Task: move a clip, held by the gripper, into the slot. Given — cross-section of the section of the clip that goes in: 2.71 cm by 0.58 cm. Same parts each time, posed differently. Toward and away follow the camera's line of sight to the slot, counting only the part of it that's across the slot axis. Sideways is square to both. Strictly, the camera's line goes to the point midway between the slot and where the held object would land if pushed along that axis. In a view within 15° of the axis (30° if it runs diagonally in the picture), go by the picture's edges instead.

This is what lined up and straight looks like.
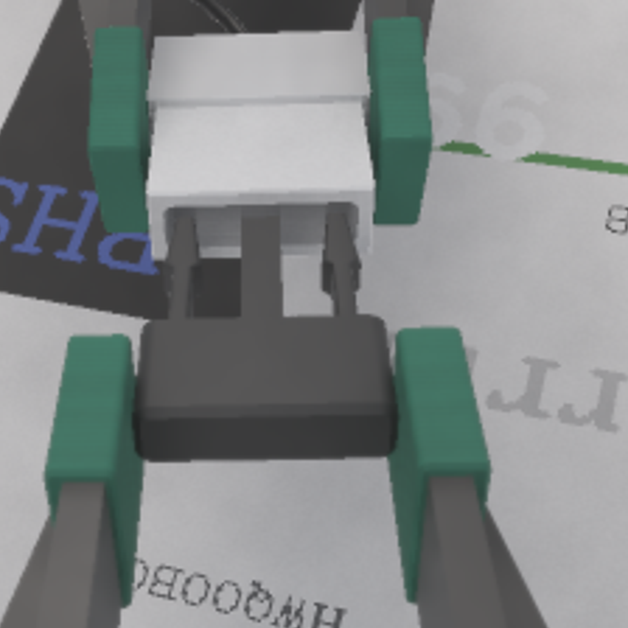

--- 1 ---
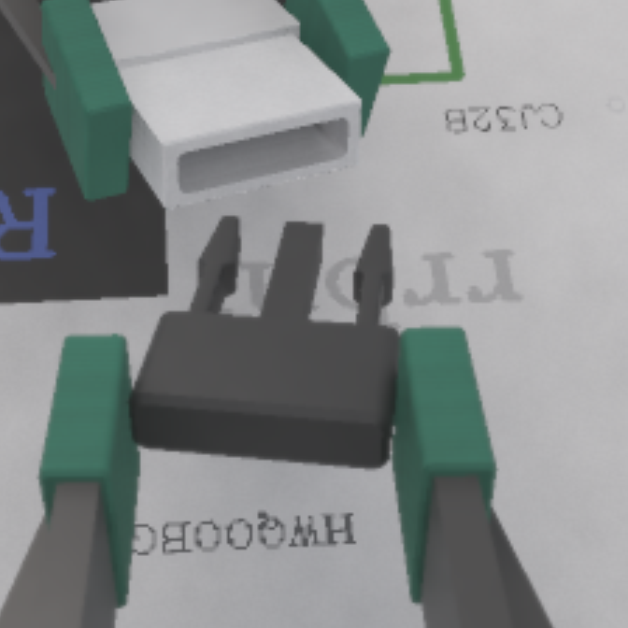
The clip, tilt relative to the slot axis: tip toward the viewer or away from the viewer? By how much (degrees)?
19.9° away

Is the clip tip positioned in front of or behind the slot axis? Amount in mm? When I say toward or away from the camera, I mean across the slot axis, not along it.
2 mm behind

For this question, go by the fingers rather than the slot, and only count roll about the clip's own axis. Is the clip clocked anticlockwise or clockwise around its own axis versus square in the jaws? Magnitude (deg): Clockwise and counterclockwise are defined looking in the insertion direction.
0.1° anticlockwise

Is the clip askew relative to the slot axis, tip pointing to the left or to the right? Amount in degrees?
24.6° right
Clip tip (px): [304, 237]
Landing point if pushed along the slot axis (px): [257, 179]

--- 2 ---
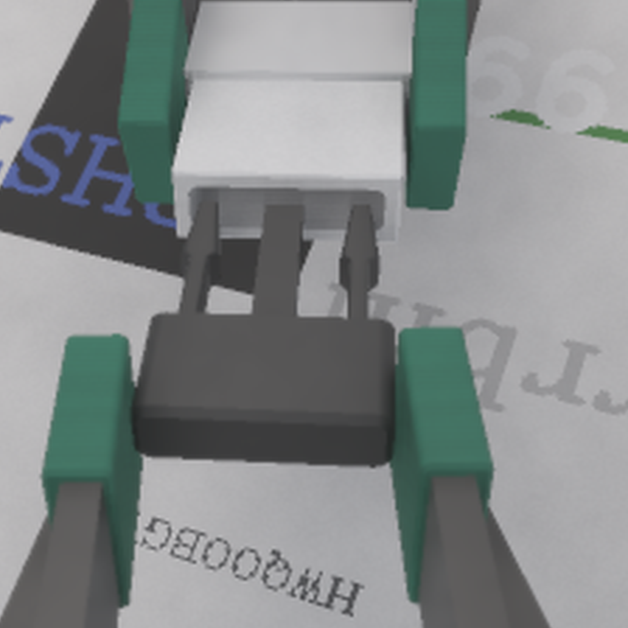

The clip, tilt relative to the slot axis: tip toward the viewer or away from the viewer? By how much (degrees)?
0.1° away

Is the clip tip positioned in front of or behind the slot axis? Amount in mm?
0 mm

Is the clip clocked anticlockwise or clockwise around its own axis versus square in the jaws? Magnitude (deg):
0.2° anticlockwise

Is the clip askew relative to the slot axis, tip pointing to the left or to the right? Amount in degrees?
0.0°
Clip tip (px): [284, 219]
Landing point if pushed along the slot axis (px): [285, 209]

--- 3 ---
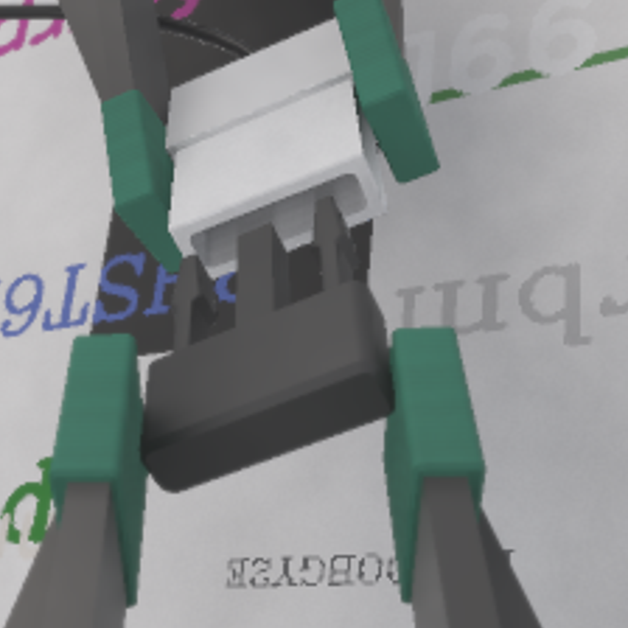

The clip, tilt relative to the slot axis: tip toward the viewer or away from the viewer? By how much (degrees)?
1.6° away

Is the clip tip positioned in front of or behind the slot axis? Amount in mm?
5 mm in front

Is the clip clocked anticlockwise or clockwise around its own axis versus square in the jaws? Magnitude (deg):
24.4° anticlockwise

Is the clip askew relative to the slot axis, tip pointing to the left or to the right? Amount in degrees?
0.1° right
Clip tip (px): [262, 243]
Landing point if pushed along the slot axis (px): [262, 196]

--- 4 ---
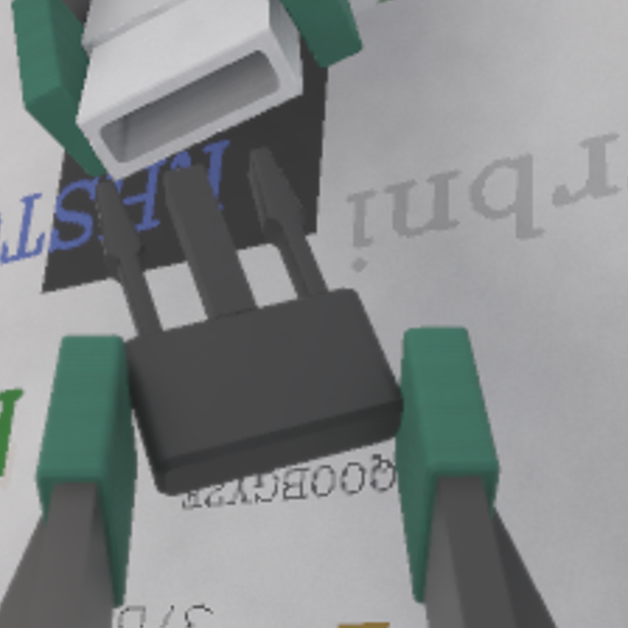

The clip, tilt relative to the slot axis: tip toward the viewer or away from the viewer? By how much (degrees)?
16.9° toward

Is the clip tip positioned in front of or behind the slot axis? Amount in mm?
0 mm

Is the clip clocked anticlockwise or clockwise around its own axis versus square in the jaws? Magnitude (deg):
2.8° clockwise

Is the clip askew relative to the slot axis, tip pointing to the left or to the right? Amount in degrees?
18.8° left
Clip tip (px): [182, 179]
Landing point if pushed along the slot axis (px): [188, 108]

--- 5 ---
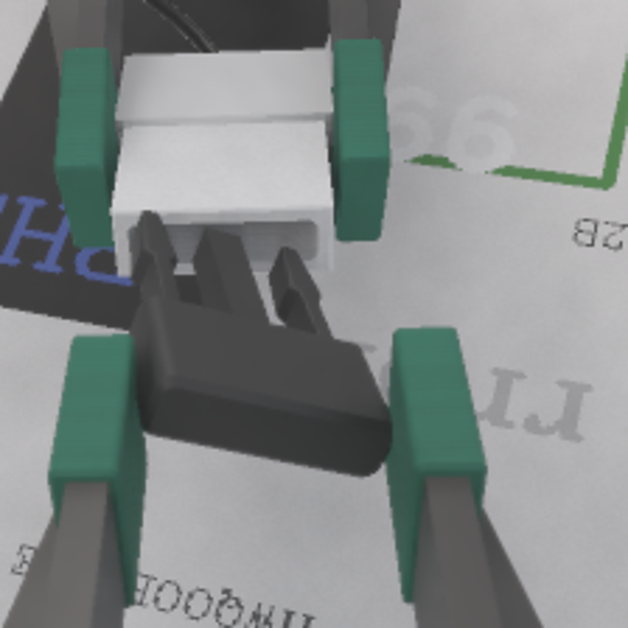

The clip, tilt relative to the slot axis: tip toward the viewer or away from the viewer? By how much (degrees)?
3.9° away

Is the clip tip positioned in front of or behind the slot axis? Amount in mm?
2 mm in front

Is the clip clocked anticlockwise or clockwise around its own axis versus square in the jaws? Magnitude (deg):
23.1° clockwise

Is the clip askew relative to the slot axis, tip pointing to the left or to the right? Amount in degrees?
9.8° left
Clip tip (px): [215, 247]
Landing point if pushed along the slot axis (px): [215, 231]

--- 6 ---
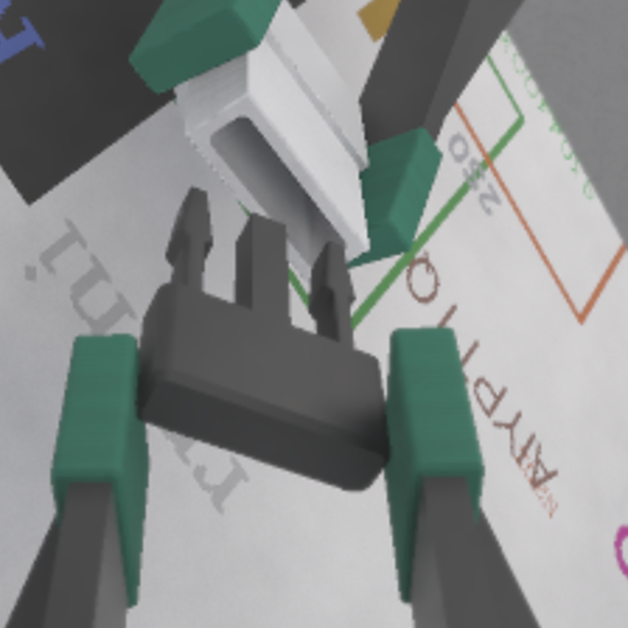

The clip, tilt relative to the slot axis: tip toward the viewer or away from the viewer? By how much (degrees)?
0.0°

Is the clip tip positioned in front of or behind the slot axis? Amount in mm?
0 mm

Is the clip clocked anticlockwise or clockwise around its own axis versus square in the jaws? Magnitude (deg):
26.2° clockwise

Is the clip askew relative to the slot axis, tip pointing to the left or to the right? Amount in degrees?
0.0°
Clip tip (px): [260, 232]
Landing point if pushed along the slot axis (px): [259, 197]

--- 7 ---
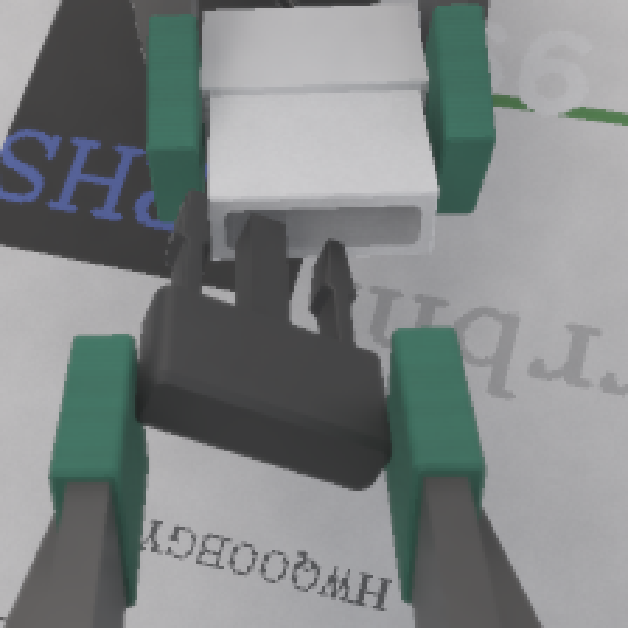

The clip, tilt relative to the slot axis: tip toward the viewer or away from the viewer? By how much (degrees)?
6.1° away

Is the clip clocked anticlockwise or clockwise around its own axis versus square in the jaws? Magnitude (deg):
24.3° clockwise

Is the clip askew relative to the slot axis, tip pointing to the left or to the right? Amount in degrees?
0.0°
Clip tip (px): [260, 232]
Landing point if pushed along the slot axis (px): [260, 228]
